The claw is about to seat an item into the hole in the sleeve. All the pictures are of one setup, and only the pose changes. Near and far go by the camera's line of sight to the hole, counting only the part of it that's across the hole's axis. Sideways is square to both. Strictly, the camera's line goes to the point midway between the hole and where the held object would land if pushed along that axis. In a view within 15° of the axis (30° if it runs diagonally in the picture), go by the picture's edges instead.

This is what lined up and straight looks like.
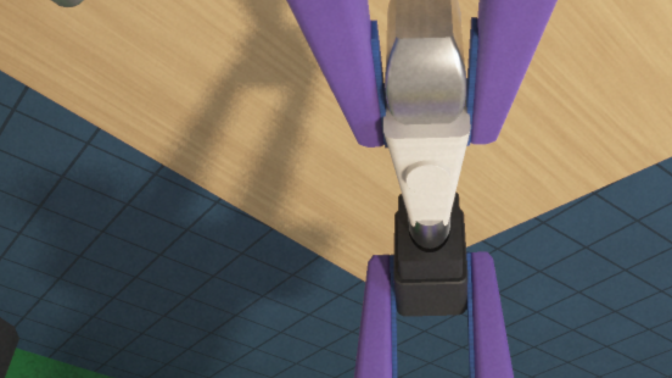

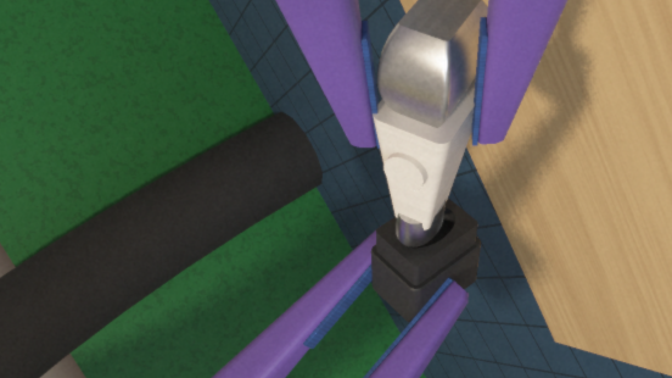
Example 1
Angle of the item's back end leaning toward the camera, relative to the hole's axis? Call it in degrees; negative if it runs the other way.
2.2

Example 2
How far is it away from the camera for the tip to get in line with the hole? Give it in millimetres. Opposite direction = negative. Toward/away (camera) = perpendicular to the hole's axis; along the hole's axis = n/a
1.0

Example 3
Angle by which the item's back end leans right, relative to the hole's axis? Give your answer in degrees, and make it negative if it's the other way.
2.3
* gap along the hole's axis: 2.3 mm

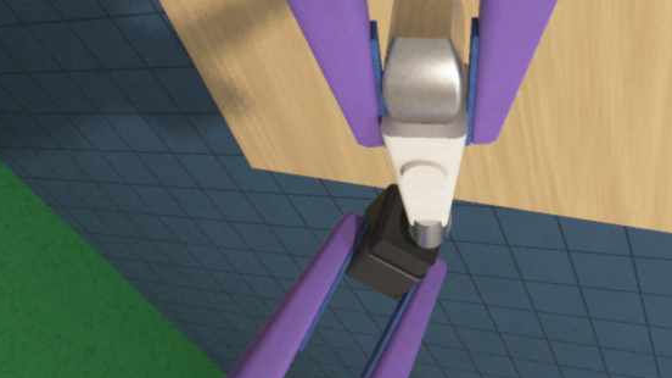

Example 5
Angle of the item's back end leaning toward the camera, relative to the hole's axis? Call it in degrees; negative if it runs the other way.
11.3

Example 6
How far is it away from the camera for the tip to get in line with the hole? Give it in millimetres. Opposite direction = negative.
5.5

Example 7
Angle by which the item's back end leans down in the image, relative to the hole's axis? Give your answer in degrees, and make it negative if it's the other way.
-28.9
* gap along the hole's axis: 9.6 mm

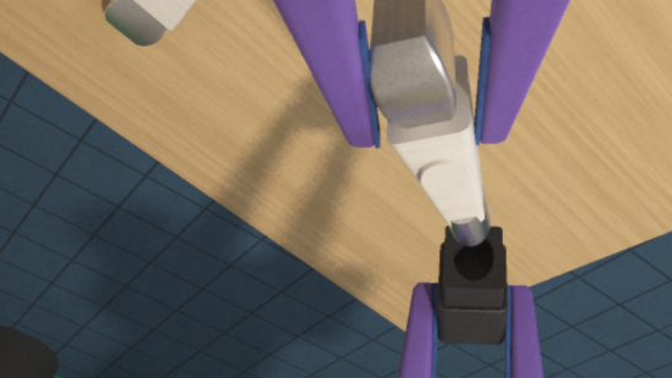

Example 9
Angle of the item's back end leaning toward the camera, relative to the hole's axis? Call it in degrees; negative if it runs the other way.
5.4

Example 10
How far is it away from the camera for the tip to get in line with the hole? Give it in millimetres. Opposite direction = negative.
2.4

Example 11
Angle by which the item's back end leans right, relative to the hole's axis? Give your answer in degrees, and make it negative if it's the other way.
-13.6
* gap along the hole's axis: 16.7 mm

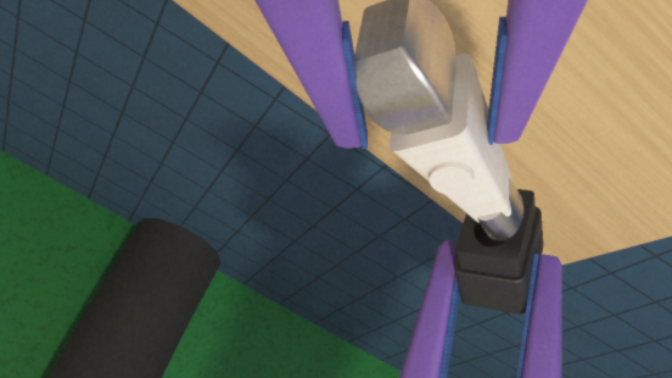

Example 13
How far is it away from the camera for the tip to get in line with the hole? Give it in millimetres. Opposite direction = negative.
0.9

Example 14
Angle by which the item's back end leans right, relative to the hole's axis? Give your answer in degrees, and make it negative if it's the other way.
-16.8
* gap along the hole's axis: 3.1 mm
